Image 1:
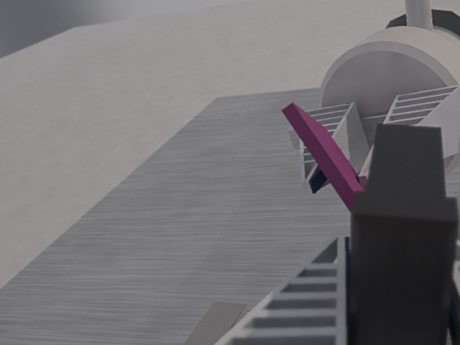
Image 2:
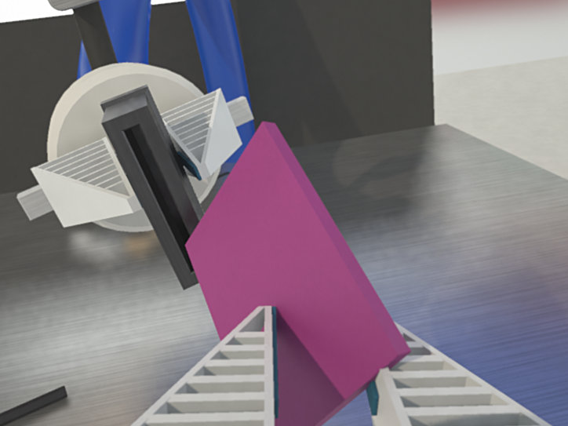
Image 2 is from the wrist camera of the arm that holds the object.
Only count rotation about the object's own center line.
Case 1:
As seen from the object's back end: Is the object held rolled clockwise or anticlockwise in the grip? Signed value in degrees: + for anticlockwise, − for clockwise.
-30.6
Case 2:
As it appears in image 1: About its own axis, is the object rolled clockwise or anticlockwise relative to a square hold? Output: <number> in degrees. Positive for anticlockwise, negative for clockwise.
30.6
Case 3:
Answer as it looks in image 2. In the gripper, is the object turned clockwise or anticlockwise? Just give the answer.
Clockwise
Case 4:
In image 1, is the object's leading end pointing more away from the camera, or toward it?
Toward
